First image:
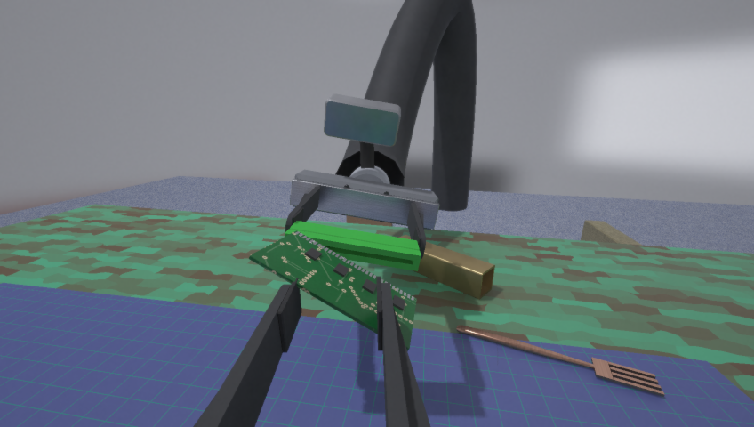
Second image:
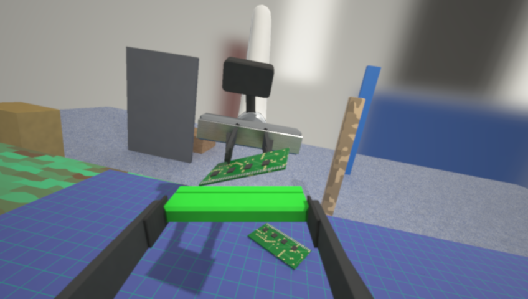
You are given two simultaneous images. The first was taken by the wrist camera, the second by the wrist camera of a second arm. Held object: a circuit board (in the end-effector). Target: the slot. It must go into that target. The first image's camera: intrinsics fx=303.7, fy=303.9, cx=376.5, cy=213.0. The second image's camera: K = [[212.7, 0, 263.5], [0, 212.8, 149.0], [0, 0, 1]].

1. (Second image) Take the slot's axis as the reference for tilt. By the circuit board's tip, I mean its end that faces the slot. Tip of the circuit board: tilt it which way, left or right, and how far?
9° to the right
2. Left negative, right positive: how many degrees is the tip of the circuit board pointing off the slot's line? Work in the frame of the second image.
-9°
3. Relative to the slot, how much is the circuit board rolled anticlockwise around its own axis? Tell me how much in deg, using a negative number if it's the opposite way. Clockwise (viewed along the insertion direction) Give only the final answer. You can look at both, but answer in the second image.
-17
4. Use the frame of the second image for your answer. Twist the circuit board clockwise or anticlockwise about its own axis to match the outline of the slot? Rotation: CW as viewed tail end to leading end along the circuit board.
anticlockwise
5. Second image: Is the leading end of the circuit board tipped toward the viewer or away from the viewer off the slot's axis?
away
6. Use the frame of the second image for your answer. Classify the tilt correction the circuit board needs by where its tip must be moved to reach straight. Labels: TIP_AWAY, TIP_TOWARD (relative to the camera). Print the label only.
TIP_TOWARD
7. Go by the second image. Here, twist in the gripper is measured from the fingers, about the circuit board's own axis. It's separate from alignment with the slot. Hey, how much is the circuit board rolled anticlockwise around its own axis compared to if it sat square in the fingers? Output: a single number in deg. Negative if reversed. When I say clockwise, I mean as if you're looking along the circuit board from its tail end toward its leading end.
-28
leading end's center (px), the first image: (354, 265)
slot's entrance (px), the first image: (352, 252)
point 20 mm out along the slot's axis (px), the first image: (347, 269)
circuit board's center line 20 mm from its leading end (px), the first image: (342, 281)
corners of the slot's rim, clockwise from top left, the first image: (291, 240), (413, 260), (412, 264), (290, 244)
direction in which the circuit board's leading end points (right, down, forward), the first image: [0.19, -0.18, 0.96]
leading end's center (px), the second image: (239, 177)
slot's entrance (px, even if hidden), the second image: (241, 193)
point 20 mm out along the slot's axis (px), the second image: (244, 179)
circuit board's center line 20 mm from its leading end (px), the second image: (246, 165)
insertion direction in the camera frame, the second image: [0.00, 0.29, -0.96]
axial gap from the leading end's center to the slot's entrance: 18.0 mm
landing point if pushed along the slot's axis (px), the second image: (236, 190)
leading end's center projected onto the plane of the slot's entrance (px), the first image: (358, 250)
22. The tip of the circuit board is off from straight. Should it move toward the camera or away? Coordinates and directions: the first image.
toward
